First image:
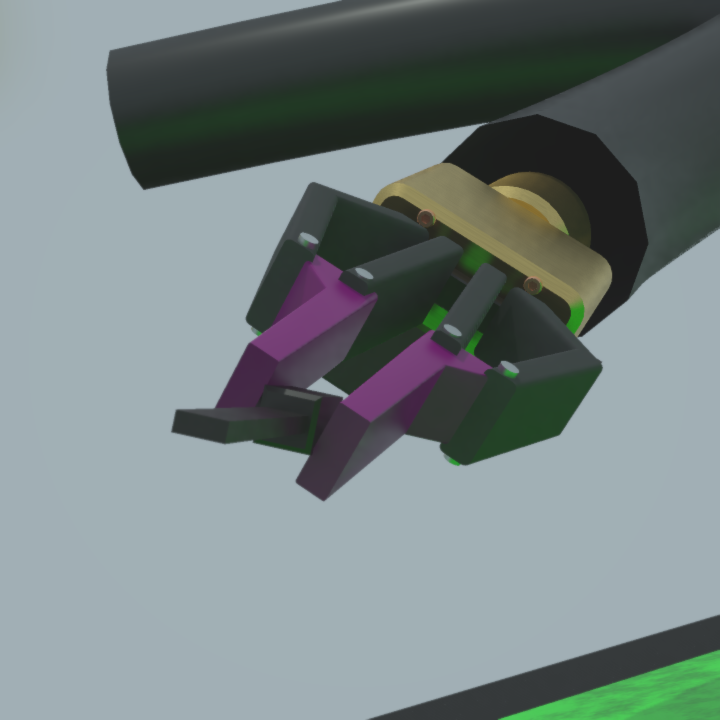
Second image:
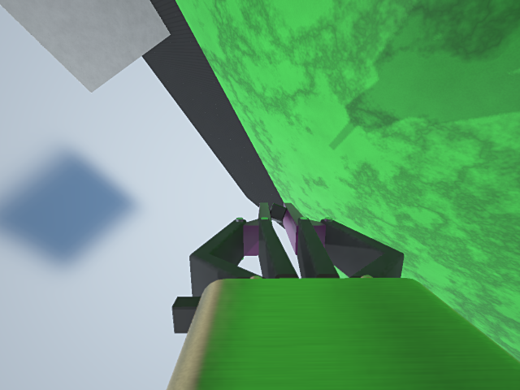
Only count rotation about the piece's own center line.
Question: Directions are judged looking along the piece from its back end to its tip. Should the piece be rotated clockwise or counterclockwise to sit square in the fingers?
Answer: Counterclockwise
